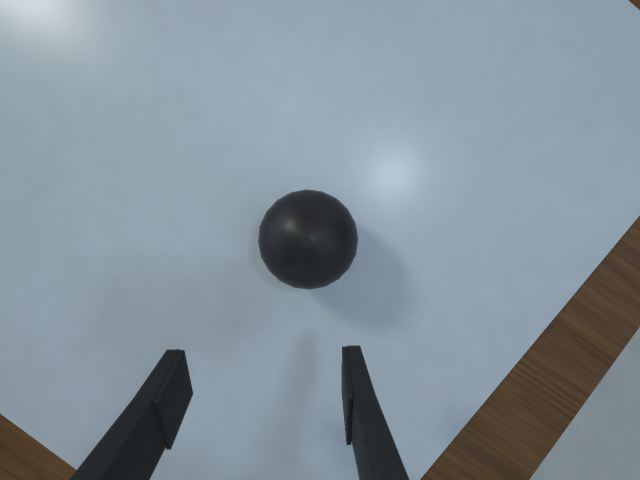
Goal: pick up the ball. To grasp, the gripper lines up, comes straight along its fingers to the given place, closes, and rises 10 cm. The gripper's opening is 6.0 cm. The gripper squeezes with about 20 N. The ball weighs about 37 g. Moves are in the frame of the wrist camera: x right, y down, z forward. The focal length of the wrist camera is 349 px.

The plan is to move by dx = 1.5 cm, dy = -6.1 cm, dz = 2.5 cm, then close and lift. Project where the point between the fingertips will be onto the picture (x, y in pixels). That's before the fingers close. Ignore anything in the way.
(306, 219)

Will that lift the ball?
Yes.

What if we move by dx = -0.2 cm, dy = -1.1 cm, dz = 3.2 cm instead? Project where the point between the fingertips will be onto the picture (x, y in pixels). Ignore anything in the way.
(272, 323)

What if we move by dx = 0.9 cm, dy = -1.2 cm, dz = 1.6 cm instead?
(292, 328)
